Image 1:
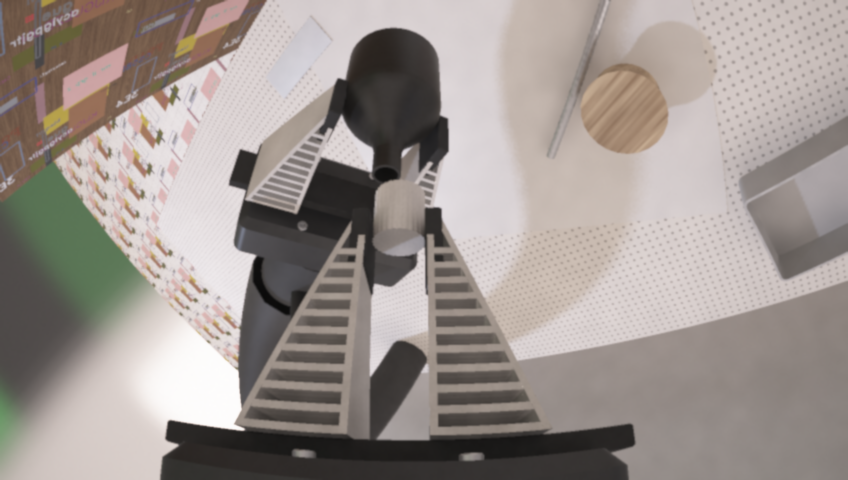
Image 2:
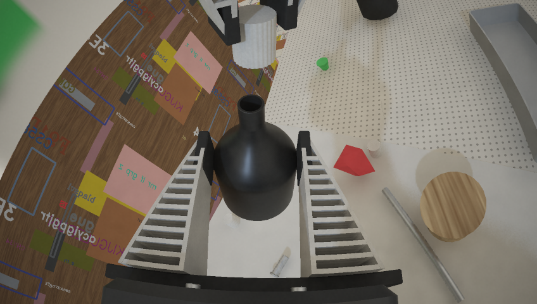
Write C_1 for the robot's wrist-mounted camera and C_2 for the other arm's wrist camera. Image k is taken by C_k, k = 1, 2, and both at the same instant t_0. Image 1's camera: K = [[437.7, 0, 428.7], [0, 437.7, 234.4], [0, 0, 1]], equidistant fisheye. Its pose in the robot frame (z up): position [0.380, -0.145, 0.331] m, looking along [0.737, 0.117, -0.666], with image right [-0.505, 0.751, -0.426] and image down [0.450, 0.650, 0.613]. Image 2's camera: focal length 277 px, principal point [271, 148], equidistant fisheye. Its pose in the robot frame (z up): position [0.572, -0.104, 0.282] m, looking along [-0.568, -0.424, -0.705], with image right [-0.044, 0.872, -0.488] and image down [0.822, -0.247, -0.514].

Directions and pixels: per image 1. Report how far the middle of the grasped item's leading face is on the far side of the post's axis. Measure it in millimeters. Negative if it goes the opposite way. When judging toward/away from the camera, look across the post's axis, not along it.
-8.4
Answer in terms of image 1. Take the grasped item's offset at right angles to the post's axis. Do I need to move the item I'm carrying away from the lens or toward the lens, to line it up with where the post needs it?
I need to move it away from the lens.
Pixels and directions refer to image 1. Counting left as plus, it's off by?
-5.3 mm
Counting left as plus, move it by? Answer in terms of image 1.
5.3 mm
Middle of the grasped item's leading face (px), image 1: [400, 195]
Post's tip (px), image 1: [386, 175]
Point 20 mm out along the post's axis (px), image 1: [383, 219]
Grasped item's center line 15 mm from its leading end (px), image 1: [399, 233]
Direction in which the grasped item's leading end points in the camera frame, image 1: [-0.01, -0.84, 0.55]
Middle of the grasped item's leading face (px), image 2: [254, 56]
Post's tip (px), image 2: [250, 103]
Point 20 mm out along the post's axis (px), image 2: [247, 62]
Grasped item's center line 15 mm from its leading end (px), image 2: [253, 22]
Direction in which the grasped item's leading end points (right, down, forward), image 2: [0.00, 0.59, 0.80]
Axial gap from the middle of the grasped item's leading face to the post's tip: 15.9 mm
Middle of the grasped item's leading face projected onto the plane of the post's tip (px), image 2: [256, 87]
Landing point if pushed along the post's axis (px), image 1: [401, 160]
